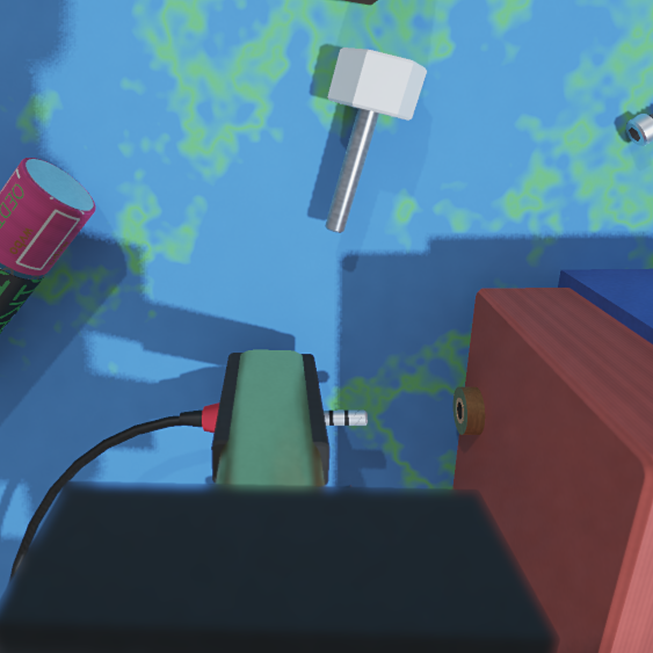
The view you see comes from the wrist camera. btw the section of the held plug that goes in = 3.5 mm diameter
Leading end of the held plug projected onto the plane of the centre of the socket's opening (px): (465,418)
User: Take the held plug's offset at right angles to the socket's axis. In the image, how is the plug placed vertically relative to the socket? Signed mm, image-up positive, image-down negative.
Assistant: -1.8 mm
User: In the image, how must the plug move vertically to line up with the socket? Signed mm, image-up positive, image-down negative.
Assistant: +1.8 mm
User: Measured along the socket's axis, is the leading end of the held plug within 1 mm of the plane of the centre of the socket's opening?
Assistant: No
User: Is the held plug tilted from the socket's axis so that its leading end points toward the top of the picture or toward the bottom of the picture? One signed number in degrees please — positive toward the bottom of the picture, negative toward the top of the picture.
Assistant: -1
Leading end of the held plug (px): (367,417)
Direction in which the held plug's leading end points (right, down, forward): [0.99, -0.04, -0.15]
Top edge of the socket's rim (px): (459,401)
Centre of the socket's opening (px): (459,410)
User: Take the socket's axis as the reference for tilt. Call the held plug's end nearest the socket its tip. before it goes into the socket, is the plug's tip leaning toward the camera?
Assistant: yes
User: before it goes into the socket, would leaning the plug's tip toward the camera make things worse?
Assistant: yes
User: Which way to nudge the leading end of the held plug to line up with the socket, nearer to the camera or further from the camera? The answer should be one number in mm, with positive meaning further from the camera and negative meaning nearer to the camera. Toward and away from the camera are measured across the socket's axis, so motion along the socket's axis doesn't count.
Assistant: 3.9
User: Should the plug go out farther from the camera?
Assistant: Yes
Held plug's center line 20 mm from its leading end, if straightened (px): (281,416)
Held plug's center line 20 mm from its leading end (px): (281,418)
